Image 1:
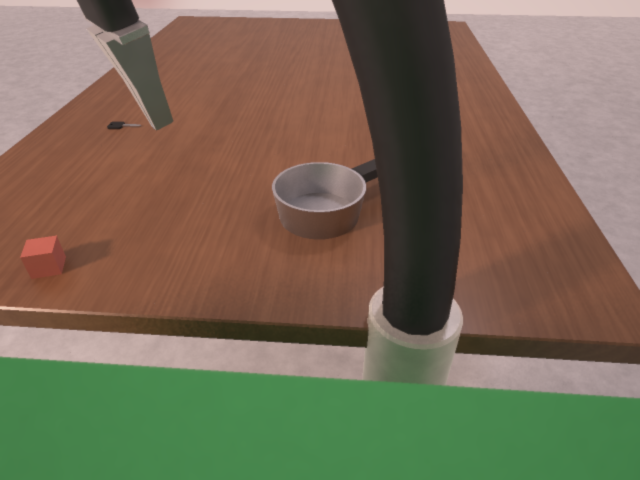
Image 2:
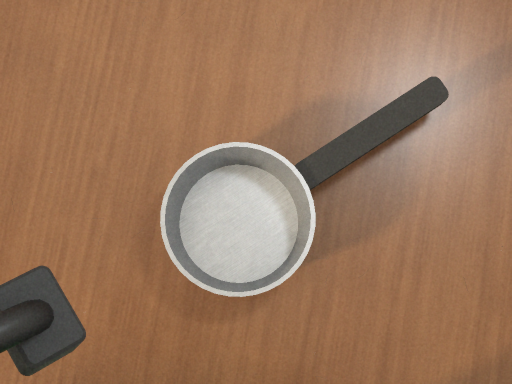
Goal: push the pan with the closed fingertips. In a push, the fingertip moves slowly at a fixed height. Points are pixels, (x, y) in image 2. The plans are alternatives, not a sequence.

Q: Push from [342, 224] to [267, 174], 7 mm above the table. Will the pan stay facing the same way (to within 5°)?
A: No

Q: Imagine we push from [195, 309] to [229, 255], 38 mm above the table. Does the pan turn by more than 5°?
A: No

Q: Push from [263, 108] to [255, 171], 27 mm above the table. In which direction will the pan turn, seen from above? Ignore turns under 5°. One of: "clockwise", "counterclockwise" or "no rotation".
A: no rotation

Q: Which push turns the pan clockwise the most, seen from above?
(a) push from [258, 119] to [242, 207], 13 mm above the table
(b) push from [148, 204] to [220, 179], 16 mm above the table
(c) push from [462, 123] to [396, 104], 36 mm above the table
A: (b)
